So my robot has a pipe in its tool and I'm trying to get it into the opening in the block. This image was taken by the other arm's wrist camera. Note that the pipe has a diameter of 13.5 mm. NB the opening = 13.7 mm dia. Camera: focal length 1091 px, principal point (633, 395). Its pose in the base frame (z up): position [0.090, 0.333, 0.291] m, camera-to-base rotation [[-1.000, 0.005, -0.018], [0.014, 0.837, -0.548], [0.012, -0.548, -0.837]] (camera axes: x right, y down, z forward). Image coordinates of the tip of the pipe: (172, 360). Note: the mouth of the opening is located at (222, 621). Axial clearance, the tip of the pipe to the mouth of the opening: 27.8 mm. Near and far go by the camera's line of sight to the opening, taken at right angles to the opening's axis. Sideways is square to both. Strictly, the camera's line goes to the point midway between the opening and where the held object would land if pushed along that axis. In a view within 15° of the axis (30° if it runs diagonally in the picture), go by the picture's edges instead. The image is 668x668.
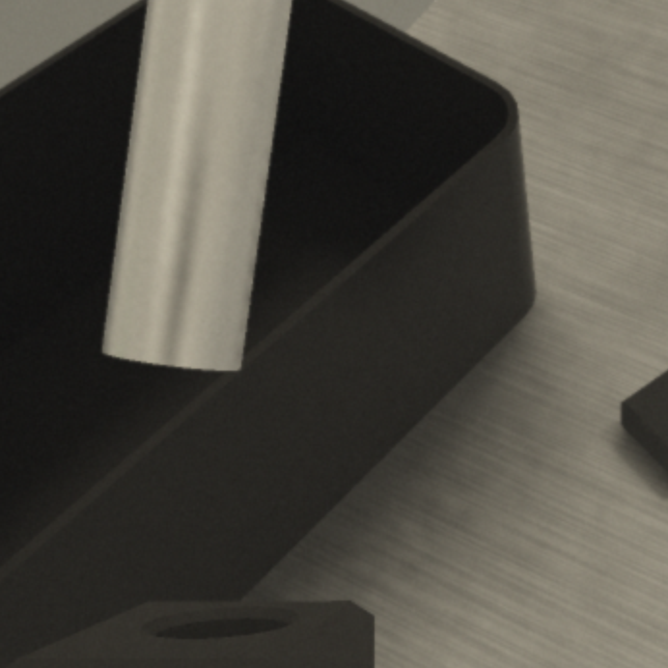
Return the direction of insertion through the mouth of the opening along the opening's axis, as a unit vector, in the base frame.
[0.00, 0.83, -0.55]
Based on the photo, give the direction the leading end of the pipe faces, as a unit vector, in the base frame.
[0.16, 0.79, -0.59]
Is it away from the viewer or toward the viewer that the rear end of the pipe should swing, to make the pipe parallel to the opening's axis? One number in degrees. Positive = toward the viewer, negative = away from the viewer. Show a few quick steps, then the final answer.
If it were straight, the pipe would be seen about 91° from end-on
It's seen about 85° from end-on
Its rear end leans 91 - 85 = 6° toward the viewer, so its leading end points away from the viewer
Answer: -6
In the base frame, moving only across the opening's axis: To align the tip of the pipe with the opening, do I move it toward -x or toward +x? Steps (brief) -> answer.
Move to the right ≈ 4.7 mm, along [-0.94, -0.20, -0.30]
Move away from the viewer ≈ -0.7 mm, along [0.35, -0.52, -0.78]
x: 4.7 × -0.94 + -0.7 × 0.35 = -4.7 mm
Answer: -x
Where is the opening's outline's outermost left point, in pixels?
(152, 627)
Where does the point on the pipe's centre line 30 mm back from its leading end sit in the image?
(211, 73)
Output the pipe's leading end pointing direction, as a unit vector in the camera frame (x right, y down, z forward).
[-0.16, 0.99, 0.06]
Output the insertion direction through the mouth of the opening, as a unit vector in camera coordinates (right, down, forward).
[0.00, 1.00, 0.01]
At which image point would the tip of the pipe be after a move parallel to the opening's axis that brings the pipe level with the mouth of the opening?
(174, 624)
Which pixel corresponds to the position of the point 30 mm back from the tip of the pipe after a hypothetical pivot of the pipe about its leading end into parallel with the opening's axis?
(170, 73)
